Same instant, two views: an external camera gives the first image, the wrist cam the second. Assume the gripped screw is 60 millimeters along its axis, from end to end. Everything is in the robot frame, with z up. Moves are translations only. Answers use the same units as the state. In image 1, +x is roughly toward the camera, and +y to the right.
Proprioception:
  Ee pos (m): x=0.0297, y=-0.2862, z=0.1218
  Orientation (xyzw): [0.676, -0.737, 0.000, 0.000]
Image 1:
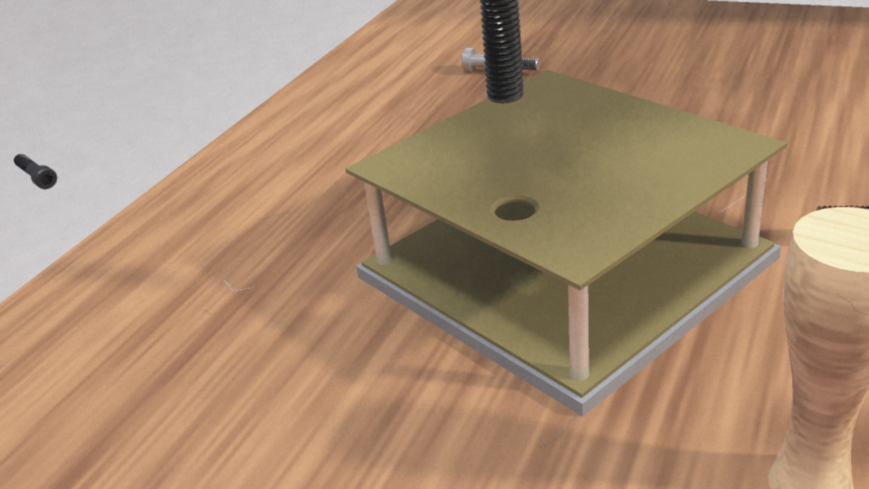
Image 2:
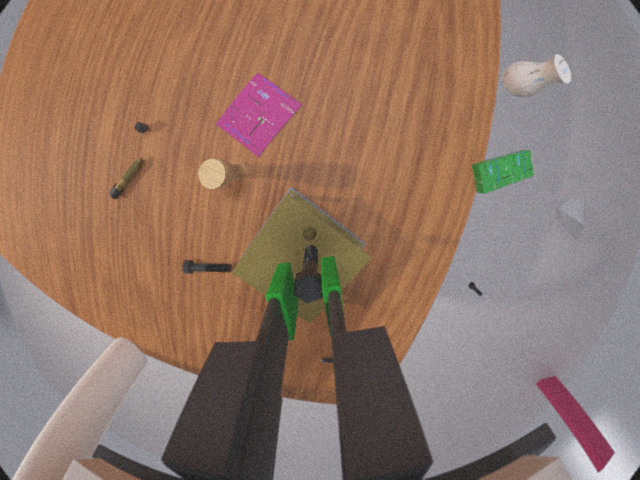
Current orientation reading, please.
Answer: [0.676, -0.737, 0.000, 0.000]
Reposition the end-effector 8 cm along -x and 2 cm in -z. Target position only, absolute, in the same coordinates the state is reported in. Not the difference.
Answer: x=-0.0503, y=-0.2862, z=0.1018
